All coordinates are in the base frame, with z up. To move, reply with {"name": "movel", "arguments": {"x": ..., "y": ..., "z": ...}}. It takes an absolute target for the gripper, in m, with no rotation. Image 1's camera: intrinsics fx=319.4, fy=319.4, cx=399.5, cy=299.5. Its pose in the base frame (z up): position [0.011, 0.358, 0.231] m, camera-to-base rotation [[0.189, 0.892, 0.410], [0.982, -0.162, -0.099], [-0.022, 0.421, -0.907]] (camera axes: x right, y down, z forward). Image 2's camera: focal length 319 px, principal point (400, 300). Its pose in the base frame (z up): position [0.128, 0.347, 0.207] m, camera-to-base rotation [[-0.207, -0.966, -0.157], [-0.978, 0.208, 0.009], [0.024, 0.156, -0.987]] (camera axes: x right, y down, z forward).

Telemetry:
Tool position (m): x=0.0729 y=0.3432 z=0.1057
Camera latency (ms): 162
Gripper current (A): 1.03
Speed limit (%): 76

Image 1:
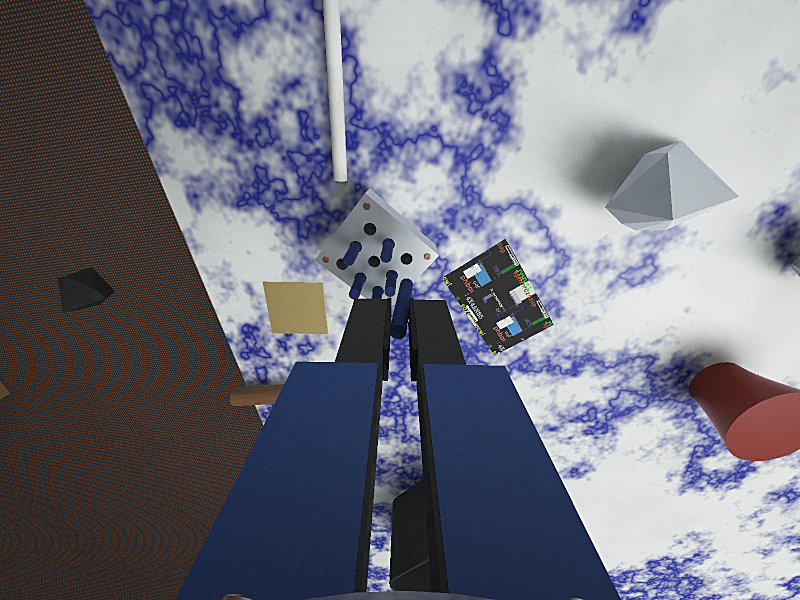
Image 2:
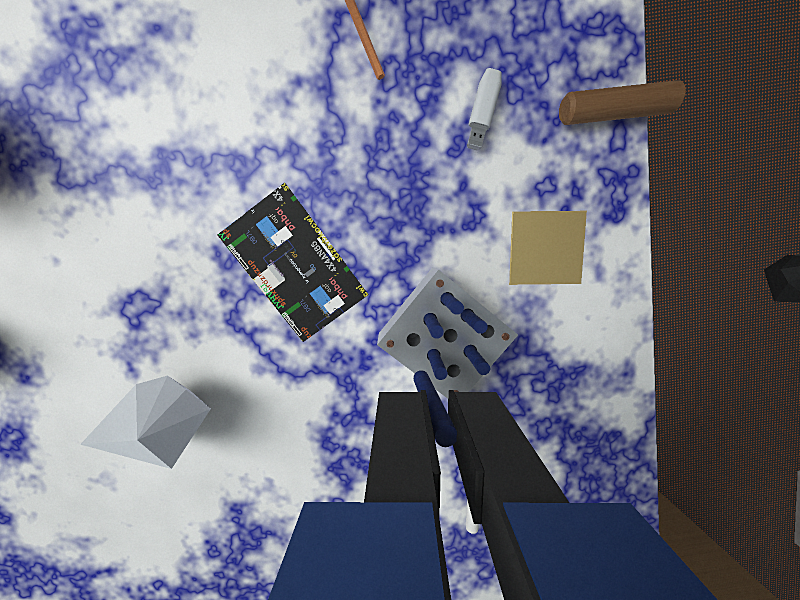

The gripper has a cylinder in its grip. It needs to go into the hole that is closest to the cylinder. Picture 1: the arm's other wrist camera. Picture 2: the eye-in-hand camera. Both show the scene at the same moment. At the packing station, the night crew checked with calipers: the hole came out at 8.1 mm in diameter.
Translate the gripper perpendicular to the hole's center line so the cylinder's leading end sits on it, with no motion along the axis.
{"name": "movel", "arguments": {"x": 0.0752, "y": 0.3426, "z": 0.1057}}
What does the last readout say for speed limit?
76%
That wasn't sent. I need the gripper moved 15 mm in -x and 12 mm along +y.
{"name": "movel", "arguments": {"x": 0.0579, "y": 0.3552, "z": 0.1057}}
